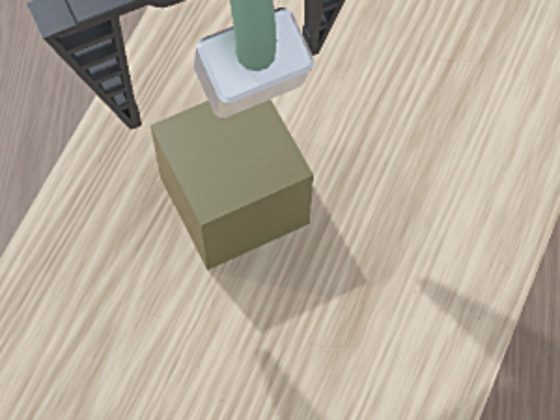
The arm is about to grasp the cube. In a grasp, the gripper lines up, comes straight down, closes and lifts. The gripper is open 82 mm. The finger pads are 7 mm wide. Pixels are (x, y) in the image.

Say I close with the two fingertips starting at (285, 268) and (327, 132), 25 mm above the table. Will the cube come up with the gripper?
No.
